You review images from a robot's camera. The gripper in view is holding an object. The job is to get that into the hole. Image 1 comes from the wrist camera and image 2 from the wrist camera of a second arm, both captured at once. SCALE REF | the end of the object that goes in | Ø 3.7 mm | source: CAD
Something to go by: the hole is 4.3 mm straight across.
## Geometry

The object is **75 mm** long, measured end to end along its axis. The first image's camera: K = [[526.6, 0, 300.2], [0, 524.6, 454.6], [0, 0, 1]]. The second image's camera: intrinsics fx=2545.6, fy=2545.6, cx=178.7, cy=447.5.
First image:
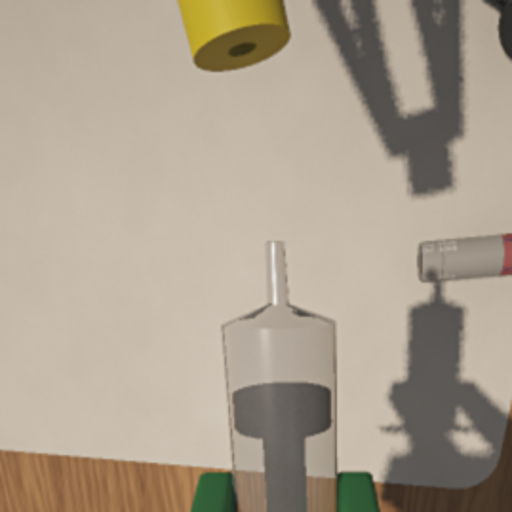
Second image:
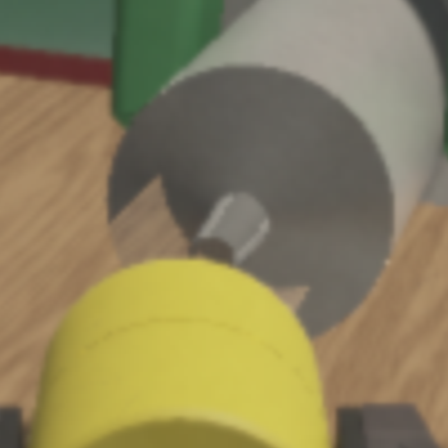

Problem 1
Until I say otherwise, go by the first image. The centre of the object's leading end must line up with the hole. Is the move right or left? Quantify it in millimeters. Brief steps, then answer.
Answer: Leading end at [275, 242], hole at [242, 49]
Gap along the axis ≈ 25.9 mm
Pushed straight in, it lands at [228, 53]
Its miss has a component of 13.8 px left
Scale that way ≈ 7.02 px/mm
Offset = 13.8 / 7.02 = 2.0 mm
So: right, 2.0 mm

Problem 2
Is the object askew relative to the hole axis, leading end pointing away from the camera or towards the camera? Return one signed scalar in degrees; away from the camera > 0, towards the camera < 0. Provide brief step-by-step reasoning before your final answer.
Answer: If it were straight, the object would be seen about 88° from end-on
It's seen about 88° from end-on
Its tail end leans 88 - 88 = 0°
So: 0

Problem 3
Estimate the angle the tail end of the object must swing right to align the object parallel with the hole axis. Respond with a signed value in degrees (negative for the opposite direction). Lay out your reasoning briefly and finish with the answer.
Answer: Leading end at [275, 242]
30 mm back along its center line: [283, 422]
If it were straight, that would be at [317, 417]
The difference has a component of 35.0 px left
At about 5.59 px/mm, that's 35.0 / 5.59 = 6.3 mm
Its tail end leans asin(6.3 / 30) = 12° that way, so its leading end points right
So: 12
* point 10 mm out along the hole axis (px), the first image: [260, 127]
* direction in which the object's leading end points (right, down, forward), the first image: [-0.03, -0.94, -0.34]
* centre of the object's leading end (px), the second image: [211, 260]
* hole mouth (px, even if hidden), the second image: [179, 394]
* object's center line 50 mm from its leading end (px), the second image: [335, 95]
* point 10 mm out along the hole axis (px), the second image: [179, 337]
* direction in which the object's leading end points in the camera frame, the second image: [-0.21, 0.33, -0.92]
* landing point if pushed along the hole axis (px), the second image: [217, 392]

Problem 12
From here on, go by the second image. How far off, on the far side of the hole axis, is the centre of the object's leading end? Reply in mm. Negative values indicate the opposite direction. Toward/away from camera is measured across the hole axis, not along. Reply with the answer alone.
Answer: -0.1
